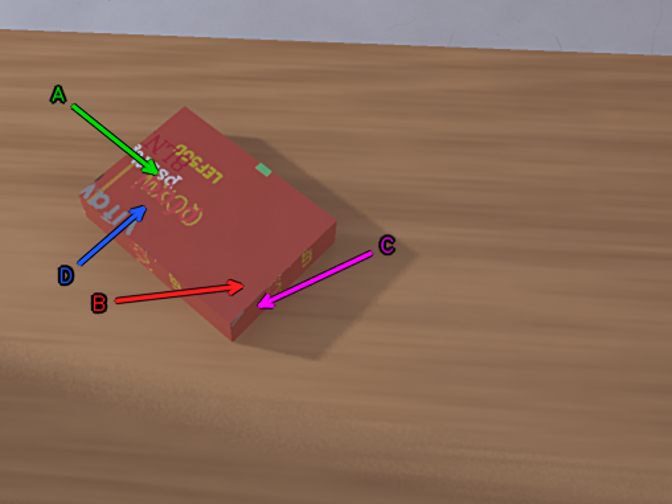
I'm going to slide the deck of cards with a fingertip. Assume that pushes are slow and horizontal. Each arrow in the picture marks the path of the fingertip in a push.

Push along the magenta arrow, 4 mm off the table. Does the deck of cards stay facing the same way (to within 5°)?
No
